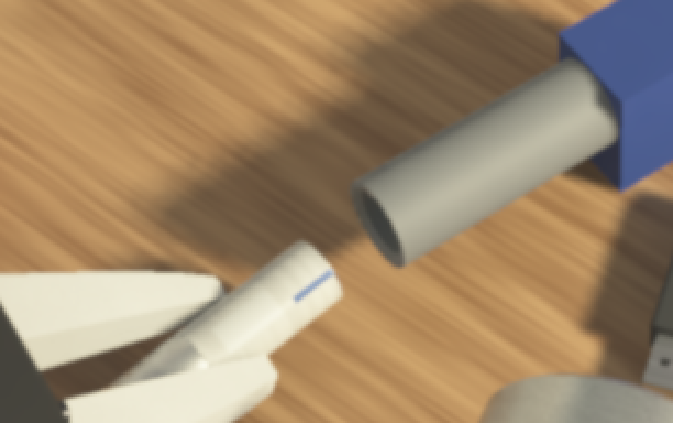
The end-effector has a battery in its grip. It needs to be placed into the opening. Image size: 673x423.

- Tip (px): (320, 268)
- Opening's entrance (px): (377, 224)
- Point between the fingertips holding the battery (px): (245, 333)
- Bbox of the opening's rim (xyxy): [356, 192, 397, 257]
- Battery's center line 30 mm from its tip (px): (201, 360)
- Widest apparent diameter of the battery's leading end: 70 px
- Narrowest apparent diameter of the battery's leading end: 19 px
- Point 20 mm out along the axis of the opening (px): (292, 274)
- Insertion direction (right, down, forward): [0.79, -0.44, 0.43]
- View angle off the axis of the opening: 74 degrees
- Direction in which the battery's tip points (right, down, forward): [0.71, -0.53, 0.45]
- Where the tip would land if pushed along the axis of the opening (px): (378, 235)
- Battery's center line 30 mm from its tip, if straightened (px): (191, 344)
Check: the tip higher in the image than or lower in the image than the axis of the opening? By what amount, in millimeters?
Lower, 2 mm
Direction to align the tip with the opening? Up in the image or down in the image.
Up
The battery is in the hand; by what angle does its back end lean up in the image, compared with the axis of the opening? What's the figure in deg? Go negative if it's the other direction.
-7
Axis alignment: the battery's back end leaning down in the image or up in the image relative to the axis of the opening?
Down
